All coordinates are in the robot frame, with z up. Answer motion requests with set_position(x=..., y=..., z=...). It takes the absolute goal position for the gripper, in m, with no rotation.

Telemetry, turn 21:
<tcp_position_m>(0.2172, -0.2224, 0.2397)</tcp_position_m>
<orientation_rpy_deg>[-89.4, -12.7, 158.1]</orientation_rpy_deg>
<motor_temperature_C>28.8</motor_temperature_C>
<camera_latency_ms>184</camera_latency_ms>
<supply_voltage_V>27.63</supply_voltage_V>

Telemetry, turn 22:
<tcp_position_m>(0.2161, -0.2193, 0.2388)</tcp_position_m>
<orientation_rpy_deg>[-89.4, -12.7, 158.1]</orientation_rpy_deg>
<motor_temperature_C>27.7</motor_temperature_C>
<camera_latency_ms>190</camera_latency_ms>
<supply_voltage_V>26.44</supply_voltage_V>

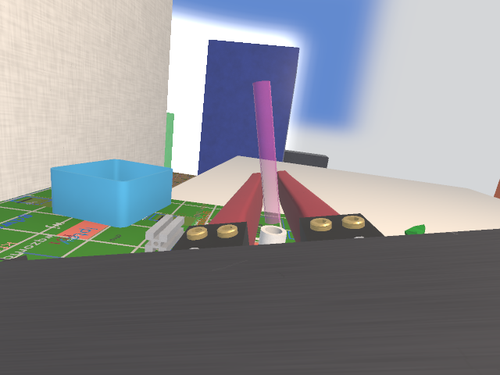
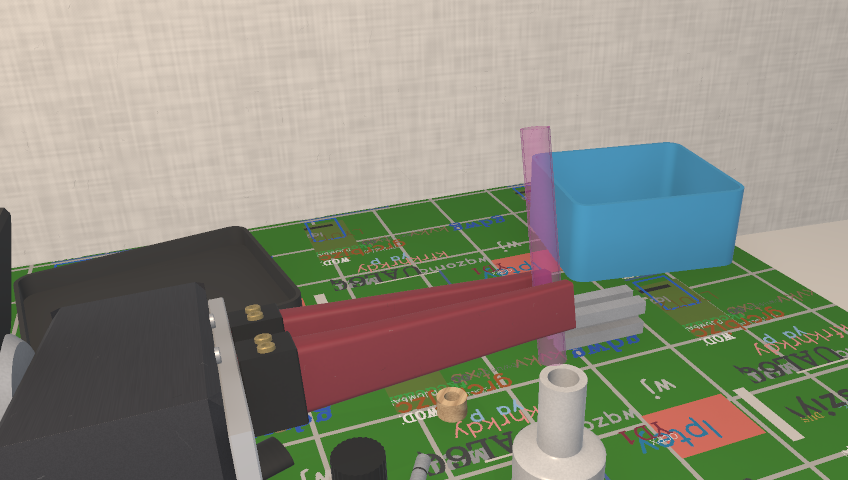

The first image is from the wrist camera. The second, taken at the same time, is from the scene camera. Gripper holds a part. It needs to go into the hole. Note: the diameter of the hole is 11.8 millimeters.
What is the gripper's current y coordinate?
-0.2193
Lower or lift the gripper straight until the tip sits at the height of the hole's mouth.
set_position(x=0.2161, y=-0.2193, z=0.2311)
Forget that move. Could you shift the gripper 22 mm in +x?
set_position(x=0.2381, y=-0.2193, z=0.2388)
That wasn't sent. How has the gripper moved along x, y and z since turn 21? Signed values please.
(-0.0011, 0.0031, -0.0009)
